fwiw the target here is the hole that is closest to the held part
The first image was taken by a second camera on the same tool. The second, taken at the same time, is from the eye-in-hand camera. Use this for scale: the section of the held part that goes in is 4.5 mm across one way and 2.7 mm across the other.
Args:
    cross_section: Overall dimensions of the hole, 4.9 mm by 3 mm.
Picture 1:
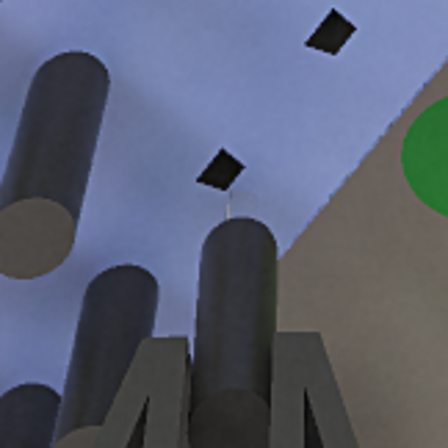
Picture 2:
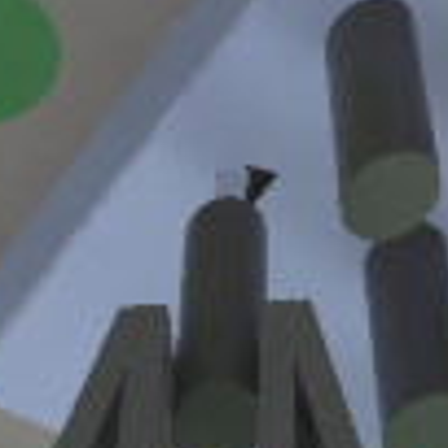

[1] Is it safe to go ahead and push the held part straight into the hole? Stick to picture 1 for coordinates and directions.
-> No. Tilt the held part's rear end 2° to the left, pivoting on its tip. Roll it 23° clockwise, as seen from its rear end. Move the held part 2 mm to the left and 2 mm toward the viewer. Then guide it straight in.
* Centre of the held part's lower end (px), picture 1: (241, 207)
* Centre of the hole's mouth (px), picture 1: (221, 171)
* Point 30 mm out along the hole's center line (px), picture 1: (190, 411)
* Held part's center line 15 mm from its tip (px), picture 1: (236, 321)
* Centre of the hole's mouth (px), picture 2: (250, 185)
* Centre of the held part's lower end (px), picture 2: (228, 185)
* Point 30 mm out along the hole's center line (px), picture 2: (260, 447)
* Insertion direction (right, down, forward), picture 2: [-0.04, -0.45, 0.89]
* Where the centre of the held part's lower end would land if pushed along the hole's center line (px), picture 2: (227, 167)
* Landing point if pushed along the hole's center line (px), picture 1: (243, 190)
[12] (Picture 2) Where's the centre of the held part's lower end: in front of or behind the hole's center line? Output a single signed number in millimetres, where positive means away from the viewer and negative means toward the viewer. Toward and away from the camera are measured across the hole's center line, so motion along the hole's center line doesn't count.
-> -2
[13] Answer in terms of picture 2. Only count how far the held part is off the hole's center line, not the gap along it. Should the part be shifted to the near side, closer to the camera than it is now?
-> No
